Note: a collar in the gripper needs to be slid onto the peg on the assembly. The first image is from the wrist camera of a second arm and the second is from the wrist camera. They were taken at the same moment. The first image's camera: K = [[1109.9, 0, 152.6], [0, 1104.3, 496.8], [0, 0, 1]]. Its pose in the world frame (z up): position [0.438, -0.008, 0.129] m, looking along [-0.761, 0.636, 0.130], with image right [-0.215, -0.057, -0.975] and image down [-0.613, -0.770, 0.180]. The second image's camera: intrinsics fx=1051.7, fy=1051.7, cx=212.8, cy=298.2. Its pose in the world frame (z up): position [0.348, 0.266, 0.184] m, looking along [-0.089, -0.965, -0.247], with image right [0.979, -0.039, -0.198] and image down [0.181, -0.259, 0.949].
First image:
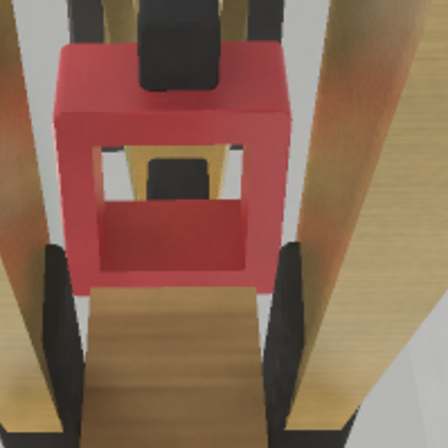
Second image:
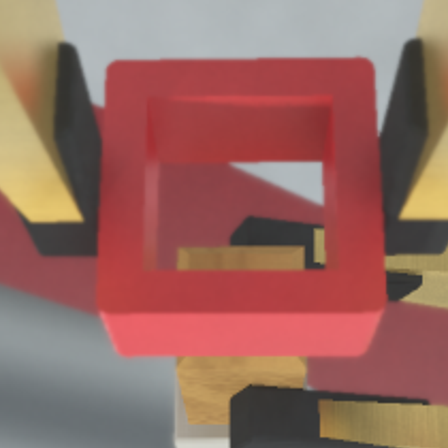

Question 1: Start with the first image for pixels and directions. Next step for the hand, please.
It's lined up and straight, so guide it straight on.
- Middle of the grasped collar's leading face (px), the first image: (172, 211)
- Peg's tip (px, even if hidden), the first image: (173, 337)
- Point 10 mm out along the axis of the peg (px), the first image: (172, 288)
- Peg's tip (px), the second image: (240, 302)
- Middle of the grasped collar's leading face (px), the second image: (240, 238)
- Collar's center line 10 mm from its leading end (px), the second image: (240, 209)
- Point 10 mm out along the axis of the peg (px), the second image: (240, 281)
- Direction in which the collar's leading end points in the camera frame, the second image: [0.03, 0.32, 0.95]
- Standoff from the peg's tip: 27.4 mm
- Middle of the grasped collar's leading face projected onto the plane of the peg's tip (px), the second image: (240, 302)
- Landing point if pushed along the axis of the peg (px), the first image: (173, 337)
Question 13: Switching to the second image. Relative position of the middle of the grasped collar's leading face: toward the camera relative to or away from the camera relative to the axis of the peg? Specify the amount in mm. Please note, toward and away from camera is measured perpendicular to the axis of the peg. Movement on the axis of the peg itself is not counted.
0.0 mm
